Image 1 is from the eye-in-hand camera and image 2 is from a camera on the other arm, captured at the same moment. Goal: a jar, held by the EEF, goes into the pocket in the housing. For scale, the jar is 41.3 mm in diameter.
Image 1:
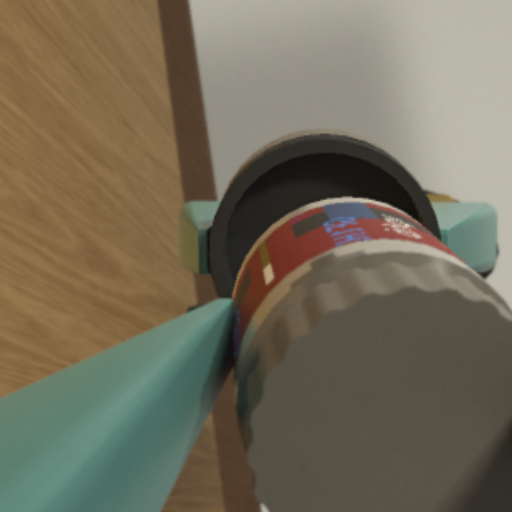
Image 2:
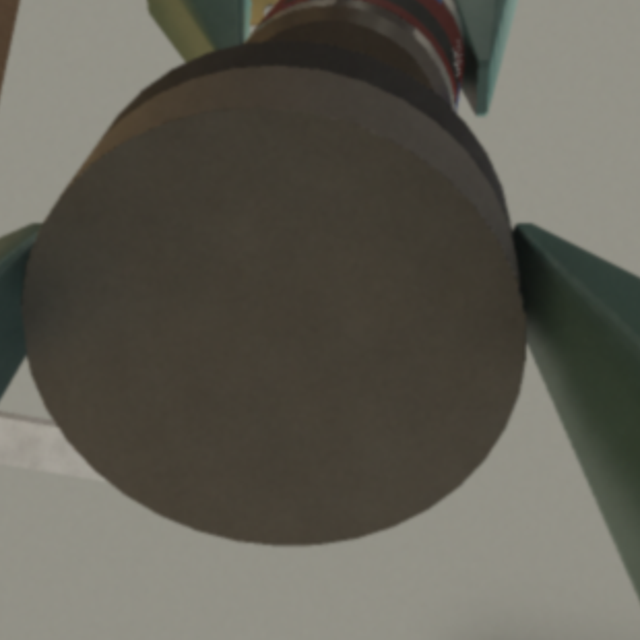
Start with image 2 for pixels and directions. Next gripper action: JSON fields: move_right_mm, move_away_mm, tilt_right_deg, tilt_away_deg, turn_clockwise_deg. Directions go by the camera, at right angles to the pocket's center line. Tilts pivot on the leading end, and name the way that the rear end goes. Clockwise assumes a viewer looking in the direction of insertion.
{"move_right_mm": -1.8, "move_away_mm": -2.1, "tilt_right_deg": -4, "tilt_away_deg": 1, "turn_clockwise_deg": 0}
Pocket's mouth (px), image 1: [327, 255]
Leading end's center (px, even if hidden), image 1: [344, 305]
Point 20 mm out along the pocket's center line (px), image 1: [330, 275]
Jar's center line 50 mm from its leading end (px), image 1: [395, 411]
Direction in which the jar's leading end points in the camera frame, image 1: [-0.19, -0.25, 0.95]
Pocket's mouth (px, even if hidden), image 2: [292, 248]
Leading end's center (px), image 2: [332, 125]
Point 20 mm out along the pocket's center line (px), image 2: [307, 186]
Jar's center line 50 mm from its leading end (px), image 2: [368, 43]
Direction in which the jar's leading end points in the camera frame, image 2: [-0.17, 0.40, -0.90]
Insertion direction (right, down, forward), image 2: [-0.09, 0.41, -0.91]
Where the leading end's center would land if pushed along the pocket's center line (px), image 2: [303, 265]
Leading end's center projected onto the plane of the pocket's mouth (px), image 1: [332, 245]

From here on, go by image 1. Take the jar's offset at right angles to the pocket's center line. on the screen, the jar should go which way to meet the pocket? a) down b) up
a

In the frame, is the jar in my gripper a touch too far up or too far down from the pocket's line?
up
